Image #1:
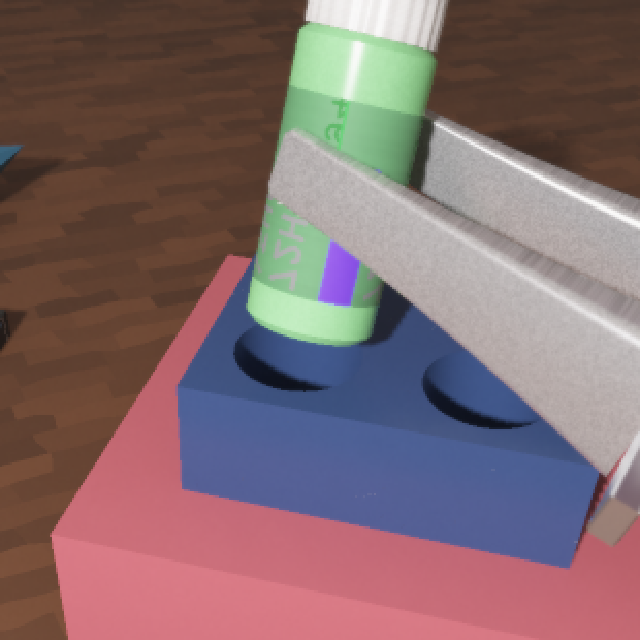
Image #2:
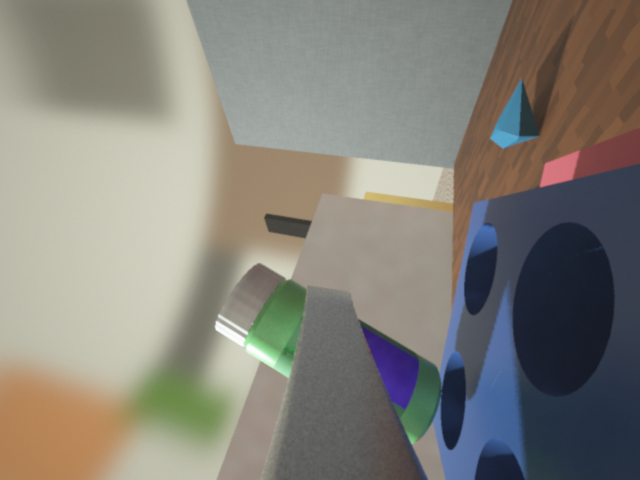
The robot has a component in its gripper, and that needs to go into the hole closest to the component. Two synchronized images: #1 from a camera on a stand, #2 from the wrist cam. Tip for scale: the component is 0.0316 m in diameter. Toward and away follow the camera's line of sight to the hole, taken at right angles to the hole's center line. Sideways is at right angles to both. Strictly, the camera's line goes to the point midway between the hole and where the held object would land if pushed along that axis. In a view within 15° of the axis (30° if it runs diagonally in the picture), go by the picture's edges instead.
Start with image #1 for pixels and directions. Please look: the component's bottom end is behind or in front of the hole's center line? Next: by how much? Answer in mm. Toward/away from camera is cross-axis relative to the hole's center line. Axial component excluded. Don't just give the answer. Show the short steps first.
Image #1: leading end at [308, 327], hole at [298, 353]
Image #2: leading end at [419, 404], hole at [451, 397]
Let g be the gap along the axis, d the offset away from image #1's camera, and s the offset to the right in image #1
s ≈ 2.1 mm
In image #1 it looks 6.4 mm out along the axis: 0.83 g + 0.56 d = 6.4
In image #2 it looks 5.3 mm across the axis (down is positive): -0.97 d + 0.25 s = 5.3
Solving: g = 11.0 mm, d = -4.9 mm
=> 4.9 mm in front

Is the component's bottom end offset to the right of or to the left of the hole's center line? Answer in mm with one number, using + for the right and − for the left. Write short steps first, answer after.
Leading end at [308, 327], hole at [298, 353]
Gap along the axis ≈ 11.2 mm
Pushed straight in, it lands at [306, 364]
Its miss has a component of 8.0 px to the right
Scale that way ≈ 3.9 px/mm
Offset = 8.0 / 3.9 = 2.1 mm
=> +2.1

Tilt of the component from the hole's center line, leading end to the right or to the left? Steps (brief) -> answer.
Leading end at [308, 327]
50 mm back along its center line: [353, 117]
If it were straight, that would be at [318, 129]
The difference has a component of 35.2 px to the right
At about 4.5 px/mm, that's 35.2 / 4.5 = 7.8 mm
Its tail end leans asin(7.8 / 50) = 9° that way, so its leading end points to the left
=> Left

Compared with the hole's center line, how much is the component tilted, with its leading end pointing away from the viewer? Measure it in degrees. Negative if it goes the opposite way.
-19
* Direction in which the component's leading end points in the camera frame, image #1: [-0.22, 0.90, 0.38]
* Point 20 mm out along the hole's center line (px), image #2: [397, 383]
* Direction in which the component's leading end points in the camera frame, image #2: [0.86, 0.50, -0.09]
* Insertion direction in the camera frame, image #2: [0.96, 0.17, -0.21]
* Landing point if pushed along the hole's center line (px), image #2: [451, 413]
